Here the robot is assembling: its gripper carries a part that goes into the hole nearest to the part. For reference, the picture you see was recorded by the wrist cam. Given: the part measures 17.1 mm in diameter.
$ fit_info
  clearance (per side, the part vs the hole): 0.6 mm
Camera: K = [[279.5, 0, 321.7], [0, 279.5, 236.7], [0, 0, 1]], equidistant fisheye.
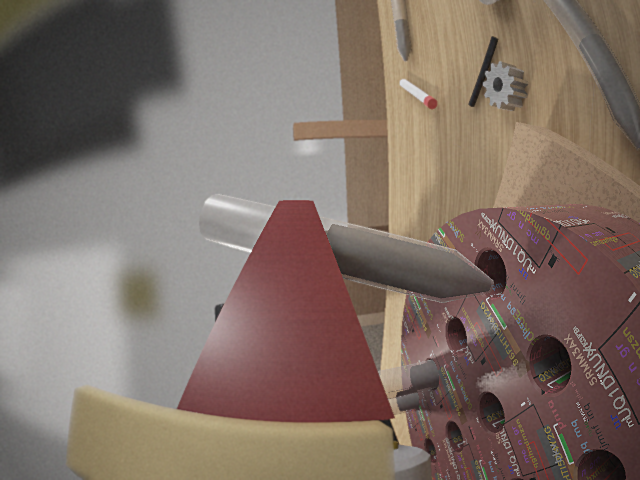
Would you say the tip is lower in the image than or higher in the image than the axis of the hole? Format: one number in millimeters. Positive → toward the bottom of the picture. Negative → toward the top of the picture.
4.1
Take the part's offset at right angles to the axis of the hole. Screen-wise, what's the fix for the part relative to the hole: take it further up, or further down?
Take it further up on the screen.
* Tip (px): (490, 286)
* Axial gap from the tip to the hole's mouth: 8.1 mm
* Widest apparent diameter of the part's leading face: 13 px
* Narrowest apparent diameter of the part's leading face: 5 px
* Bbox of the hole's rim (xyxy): [475, 249, 505, 299]
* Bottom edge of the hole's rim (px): (492, 299)
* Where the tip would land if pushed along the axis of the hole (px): (508, 282)
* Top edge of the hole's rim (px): (484, 250)
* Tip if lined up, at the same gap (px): (472, 277)
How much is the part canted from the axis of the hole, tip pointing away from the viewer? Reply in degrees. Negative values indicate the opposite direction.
-11.8
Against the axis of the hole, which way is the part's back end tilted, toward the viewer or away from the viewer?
Away
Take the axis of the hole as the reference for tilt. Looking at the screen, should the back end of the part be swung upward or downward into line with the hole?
downward
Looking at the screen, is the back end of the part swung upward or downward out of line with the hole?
upward
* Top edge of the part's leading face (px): (491, 279)
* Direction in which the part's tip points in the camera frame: [0.95, 0.24, -0.19]
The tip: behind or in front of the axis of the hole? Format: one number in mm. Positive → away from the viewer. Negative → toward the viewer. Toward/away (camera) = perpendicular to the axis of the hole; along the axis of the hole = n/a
-10.1
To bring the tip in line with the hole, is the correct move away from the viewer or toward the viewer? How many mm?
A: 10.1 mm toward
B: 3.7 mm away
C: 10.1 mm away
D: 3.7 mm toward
C
